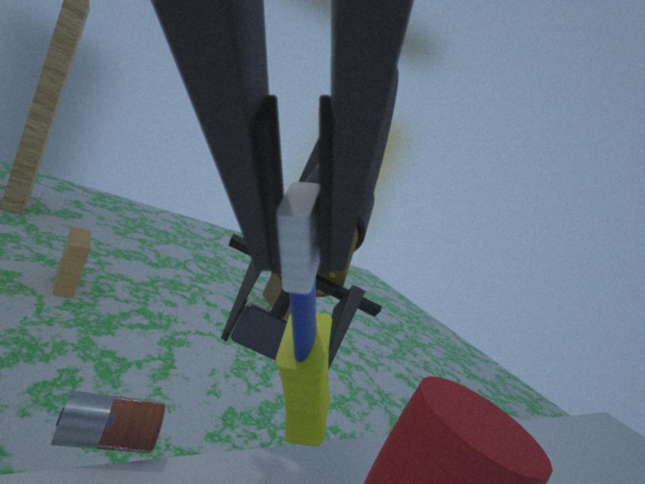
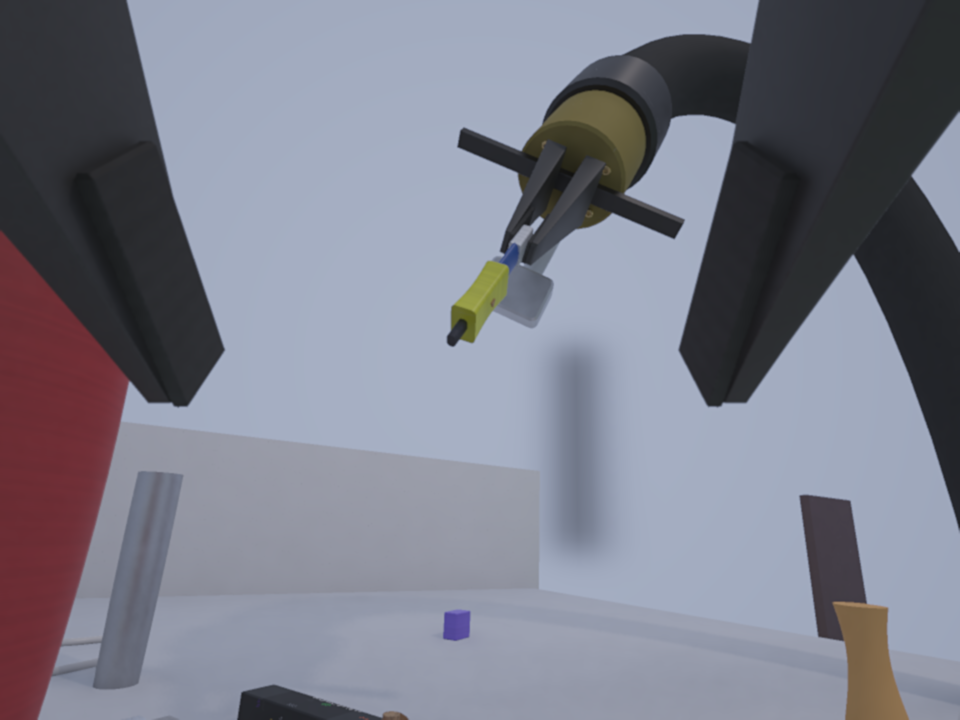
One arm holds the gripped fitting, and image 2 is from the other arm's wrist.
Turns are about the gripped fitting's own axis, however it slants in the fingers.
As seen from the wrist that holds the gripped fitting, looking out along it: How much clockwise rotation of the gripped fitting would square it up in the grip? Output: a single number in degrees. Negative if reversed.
-9.5
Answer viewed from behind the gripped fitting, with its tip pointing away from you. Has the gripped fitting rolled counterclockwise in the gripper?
no
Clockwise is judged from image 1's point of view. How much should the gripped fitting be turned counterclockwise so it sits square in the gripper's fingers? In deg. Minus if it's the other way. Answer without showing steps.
+9.5
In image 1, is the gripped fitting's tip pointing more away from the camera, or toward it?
away
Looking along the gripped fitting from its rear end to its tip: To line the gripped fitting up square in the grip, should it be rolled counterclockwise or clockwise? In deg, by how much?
counterclockwise, 9.5°
